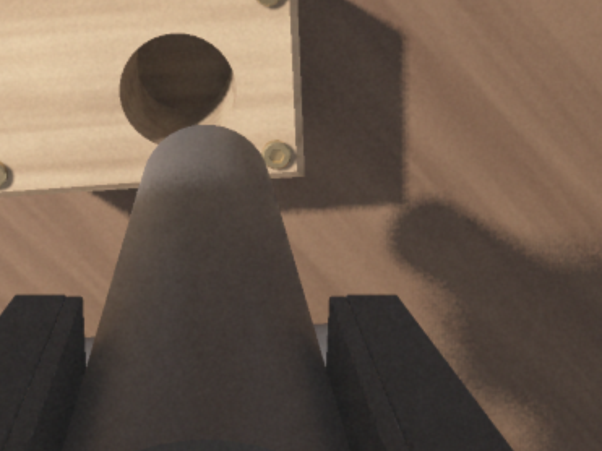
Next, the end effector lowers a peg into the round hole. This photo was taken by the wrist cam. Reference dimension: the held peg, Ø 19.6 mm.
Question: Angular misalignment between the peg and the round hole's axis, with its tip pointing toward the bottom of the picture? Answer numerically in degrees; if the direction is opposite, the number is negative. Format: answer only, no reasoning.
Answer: 0
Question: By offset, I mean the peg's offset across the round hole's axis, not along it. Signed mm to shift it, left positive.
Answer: 5.3 mm
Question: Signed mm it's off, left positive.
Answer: -5.3 mm
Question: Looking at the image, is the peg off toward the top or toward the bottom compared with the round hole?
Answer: It's off toward the bottom of the image.
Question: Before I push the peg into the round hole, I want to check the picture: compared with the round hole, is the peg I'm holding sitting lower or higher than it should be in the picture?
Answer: lower
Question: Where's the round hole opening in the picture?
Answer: (177, 91)
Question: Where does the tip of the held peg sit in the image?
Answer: (206, 182)
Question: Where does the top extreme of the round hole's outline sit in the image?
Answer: (177, 33)
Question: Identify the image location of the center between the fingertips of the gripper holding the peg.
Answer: (206, 376)
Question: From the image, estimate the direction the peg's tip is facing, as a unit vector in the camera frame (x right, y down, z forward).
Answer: [0.00, -0.23, 0.97]
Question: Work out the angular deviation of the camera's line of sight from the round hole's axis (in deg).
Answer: 11°
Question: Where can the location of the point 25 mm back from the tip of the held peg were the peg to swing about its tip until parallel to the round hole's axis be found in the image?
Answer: (206, 249)
